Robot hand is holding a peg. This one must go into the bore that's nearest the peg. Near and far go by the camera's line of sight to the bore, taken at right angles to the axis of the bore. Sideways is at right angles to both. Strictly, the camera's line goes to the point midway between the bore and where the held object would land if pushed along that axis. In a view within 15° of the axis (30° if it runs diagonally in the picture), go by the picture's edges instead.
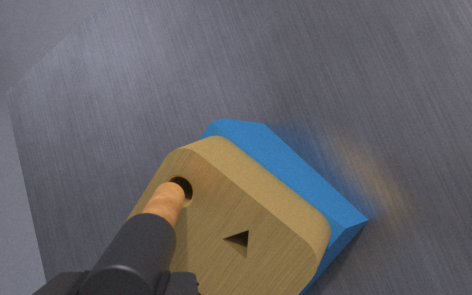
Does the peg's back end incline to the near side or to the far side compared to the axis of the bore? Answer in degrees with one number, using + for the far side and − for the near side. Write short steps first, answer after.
Tip at (170, 195)
50 mm back along its center line: (148, 238)
If it were straight, that would be at (98, 235)
The difference has a component of 36.2 px to the near side
At about 2.38 px/mm, that's 36.2 / 2.38 = 15.2 mm
Its back end leans asin(15.2 / 50) = 18° that way, so its tip points to the far side
Answer: -18
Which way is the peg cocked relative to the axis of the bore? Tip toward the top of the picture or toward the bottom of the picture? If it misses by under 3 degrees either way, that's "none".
up
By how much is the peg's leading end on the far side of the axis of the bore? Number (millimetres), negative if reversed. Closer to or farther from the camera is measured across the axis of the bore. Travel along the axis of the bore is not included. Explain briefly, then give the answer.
Tip at (170, 195), bore at (178, 191)
Gap along the axis ≈ 7.8 mm
Pushed straight in, it lands at (178, 191)
Its miss has a component of 0.2 px to the near side
Scale that way ≈ 1.87 px/mm
Offset = 0.2 / 1.87 = 0.1 mm
Answer: -0.1
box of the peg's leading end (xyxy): [158, 184, 181, 206]
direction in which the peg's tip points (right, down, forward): [0.00, -0.16, 0.99]
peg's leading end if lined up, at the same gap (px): (170, 196)
